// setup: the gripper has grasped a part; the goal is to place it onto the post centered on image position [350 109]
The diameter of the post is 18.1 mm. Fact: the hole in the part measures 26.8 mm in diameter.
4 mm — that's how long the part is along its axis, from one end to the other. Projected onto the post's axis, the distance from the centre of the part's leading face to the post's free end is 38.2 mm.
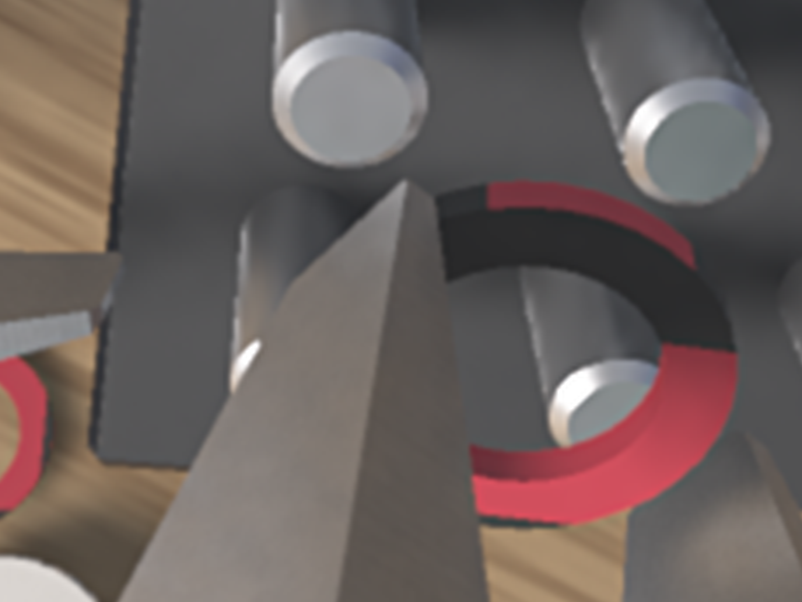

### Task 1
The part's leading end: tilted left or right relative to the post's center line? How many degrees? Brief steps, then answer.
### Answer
Leading end at (523, 350)
10 mm back along its center line: (524, 424)
If it were straight, that would be at (536, 419)
The difference has a component of 12.7 px left
At about 11.04 px/mm, that's 12.7 / 11.04 = 1.2 mm
Its tail end leans asin(1.2 / 10) = 7° that way, so its leading end points right
=> right, 7 deg
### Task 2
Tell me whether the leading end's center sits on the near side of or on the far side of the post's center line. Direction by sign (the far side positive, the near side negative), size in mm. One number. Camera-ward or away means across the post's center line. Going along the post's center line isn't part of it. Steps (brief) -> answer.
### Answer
Leading end at (523, 350), post at (350, 109)
Gap along the axis ≈ 38.2 mm
Pushed straight on, it lands at (484, 147)
Its miss has a component of 54.2 px to the far side
Scale that way ≈ 7.36 px/mm
Offset = 54.2 / 7.36 = 7.4 mm
=> 7.4
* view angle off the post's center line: 29 deg
